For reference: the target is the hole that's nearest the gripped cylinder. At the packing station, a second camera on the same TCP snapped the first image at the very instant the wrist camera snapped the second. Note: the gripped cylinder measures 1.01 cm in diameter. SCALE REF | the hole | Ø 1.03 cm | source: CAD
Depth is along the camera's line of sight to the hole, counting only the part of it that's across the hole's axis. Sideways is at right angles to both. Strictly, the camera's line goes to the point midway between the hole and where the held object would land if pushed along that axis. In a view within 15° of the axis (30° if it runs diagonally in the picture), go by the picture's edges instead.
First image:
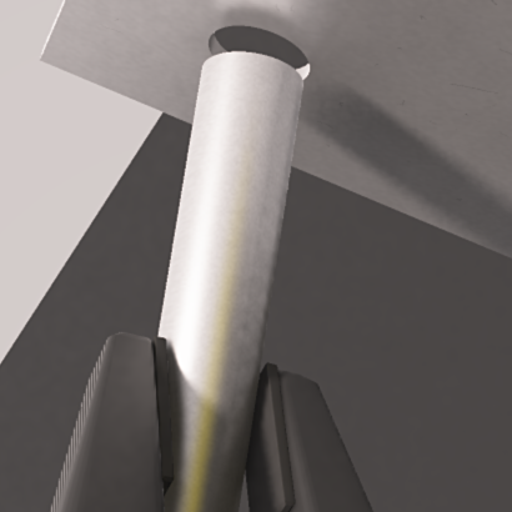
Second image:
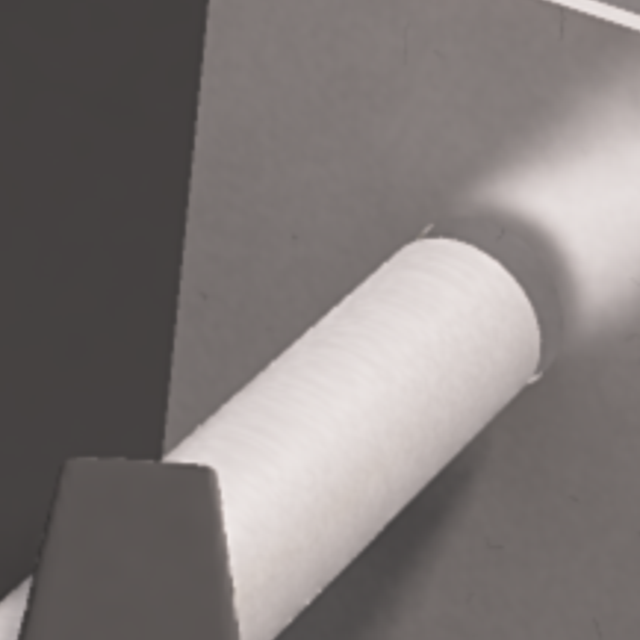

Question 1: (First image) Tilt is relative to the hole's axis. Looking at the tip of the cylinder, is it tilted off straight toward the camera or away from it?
Toward
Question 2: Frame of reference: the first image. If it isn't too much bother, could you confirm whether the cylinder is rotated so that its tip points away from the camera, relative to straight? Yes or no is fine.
No
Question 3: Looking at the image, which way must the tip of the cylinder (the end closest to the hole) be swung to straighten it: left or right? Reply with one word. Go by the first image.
right
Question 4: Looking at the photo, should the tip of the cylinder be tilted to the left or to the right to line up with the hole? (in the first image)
To the right.
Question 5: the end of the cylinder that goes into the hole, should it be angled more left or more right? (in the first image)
right
